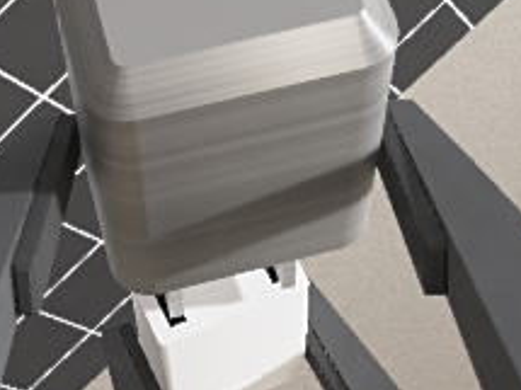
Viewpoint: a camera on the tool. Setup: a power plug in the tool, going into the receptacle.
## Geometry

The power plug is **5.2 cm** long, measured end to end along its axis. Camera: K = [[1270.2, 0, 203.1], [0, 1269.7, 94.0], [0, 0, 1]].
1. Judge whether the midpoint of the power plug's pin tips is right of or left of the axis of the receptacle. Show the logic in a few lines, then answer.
Tip at (226, 279), receptacle at (217, 278)
Gap along the axis ≈ 2.4 mm
Pushed straight in, it lands at (226, 289)
Its miss has a component of 8.0 px right
Scale that way ≈ 8.81 px/mm
Offset = 8.0 / 8.81 = 0.9 mm
Answer: Right
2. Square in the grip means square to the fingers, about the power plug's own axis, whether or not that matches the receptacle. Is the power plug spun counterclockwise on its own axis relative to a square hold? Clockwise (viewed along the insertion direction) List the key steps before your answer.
Across its tip, its midline runs from (164, 294) to (286, 263)
Square in the fingers, that would run from (162, 281) to (289, 276)
So it's rolled about 13° counterclockwise
Answer: Yes
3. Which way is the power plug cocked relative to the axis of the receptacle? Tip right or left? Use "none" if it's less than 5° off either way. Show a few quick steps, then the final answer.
Tip at (226, 279)
30 mm back along its center line: (222, 131)
If it were straight, that would be at (217, 122)
The difference has a component of 5.0 px right
At about 10.8 px/mm, that's 5.0 / 10.8 = 0.5 mm
Its back end leans asin(0.5 / 30) = 1° that way, so its tip points left
Answer: none
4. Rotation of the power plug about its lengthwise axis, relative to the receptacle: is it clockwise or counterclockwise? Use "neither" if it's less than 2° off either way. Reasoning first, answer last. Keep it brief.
Across its tip, its midline runs from (164, 294) to (286, 263)
Matched to the receptacle, that would run from (167, 303) to (283, 255)
So it's rolled about 9° clockwise
Answer: Clockwise
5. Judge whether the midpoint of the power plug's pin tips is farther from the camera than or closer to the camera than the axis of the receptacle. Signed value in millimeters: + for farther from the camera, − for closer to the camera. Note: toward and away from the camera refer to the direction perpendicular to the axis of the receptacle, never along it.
-1.5
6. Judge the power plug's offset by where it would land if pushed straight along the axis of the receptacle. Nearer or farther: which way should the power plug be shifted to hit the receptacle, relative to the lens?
Farther
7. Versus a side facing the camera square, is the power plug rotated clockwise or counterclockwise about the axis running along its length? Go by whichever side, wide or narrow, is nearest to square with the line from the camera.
Counterclockwise
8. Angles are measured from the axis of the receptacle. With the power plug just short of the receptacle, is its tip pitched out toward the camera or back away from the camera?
Back away from the camera
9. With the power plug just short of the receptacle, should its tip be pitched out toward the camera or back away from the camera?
Out toward the camera
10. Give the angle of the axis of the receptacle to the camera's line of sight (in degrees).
29
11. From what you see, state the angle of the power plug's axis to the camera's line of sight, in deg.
27
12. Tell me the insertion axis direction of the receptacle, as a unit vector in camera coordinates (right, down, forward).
[0.04, 0.60, 0.80]
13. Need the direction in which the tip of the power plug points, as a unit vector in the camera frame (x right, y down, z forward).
[0.02, 0.57, 0.82]
